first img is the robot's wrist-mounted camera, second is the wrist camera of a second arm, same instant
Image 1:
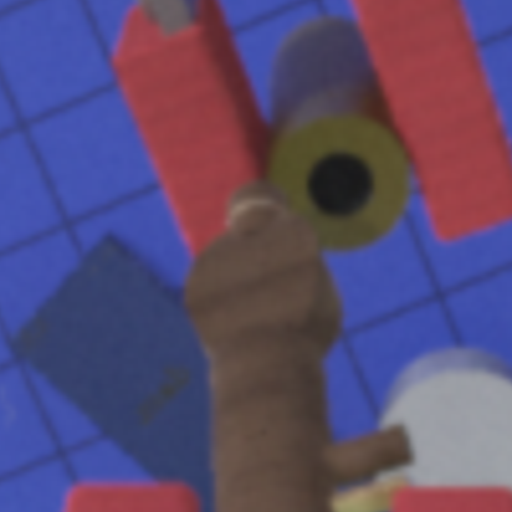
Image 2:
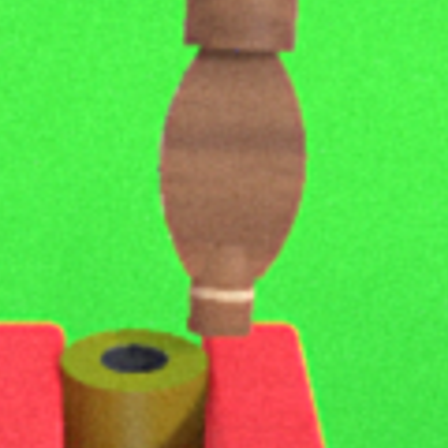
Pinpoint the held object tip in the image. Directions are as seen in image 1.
(258, 205)
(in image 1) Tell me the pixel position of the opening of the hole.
(340, 184)
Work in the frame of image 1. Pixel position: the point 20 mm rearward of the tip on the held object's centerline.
(266, 335)
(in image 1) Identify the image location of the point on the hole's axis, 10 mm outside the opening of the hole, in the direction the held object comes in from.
(343, 220)
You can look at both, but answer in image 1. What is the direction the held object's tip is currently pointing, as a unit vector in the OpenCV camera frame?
[-0.05, -0.69, 0.72]
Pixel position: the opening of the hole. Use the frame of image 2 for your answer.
(134, 358)
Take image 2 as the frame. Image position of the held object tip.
(218, 332)
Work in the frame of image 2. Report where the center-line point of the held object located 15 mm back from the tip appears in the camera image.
(230, 162)
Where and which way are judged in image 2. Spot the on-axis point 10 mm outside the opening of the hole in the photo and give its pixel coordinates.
(135, 256)
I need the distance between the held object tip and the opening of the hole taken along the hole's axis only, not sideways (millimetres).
3.5
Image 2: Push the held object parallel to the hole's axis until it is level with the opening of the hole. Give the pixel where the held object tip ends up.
(217, 368)
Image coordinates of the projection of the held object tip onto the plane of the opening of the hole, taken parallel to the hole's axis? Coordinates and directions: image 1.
(258, 193)
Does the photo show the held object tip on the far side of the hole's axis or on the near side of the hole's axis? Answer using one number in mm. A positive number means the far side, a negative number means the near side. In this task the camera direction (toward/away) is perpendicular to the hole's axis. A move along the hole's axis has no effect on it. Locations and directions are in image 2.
-1.6
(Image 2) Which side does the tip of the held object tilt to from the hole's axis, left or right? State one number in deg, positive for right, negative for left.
-2
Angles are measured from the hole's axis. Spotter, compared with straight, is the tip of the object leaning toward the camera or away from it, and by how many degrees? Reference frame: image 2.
Toward the camera, 15°
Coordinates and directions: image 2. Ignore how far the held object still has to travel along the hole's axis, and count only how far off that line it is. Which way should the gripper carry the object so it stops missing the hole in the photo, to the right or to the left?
It should carry it to the left.
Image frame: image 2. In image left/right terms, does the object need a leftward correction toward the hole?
Yes
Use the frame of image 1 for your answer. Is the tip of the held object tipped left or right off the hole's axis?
Left
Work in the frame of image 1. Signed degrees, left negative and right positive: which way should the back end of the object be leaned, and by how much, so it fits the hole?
-2°
